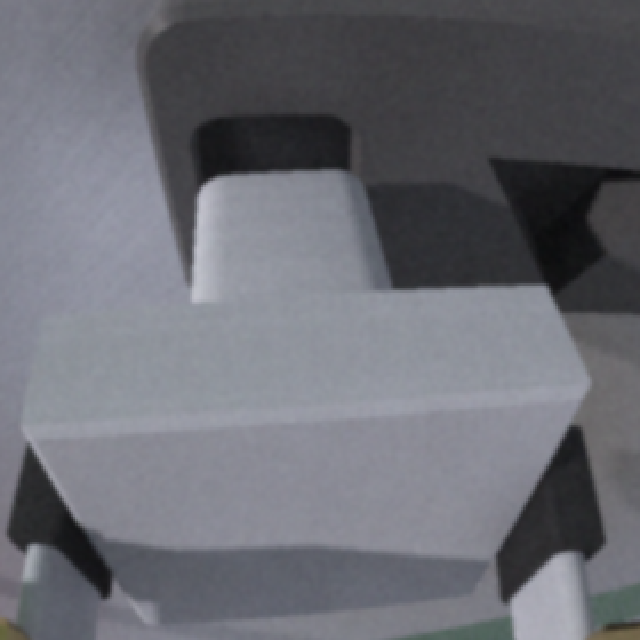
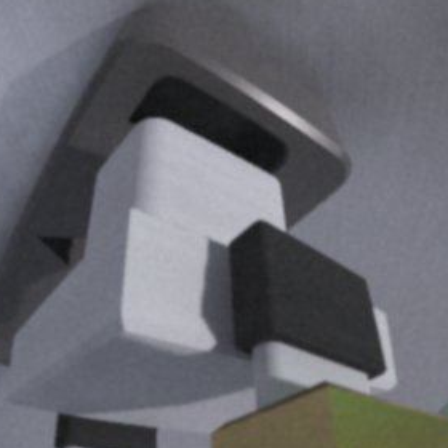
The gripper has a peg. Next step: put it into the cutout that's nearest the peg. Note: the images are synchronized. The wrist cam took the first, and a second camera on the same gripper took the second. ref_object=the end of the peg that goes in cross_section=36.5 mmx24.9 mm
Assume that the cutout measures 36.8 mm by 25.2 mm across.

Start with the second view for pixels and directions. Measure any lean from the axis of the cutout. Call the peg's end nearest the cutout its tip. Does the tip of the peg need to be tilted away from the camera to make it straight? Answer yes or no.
yes

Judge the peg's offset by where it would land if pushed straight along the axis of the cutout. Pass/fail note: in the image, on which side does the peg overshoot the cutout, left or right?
Left

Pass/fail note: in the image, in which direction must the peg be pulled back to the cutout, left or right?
Right

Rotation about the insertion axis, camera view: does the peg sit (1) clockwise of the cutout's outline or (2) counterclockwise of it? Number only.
1

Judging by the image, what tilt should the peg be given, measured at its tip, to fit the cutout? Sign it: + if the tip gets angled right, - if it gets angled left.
2°

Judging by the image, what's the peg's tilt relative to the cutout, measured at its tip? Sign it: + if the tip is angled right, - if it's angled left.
-2°

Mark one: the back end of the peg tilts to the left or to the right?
right
